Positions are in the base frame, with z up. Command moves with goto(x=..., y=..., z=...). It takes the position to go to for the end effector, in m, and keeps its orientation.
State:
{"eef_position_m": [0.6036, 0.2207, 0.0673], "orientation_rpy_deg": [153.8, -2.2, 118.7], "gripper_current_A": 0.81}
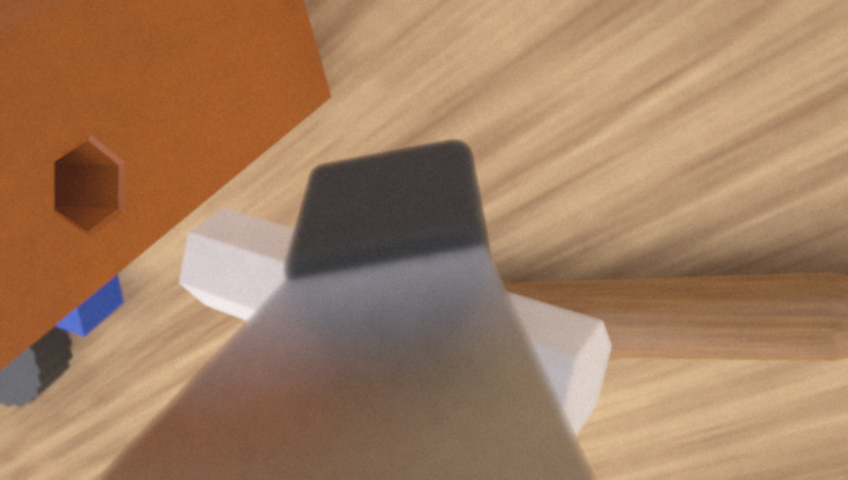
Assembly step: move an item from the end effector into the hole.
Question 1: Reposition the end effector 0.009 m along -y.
goto(x=0.6036, y=0.2117, z=0.0673)
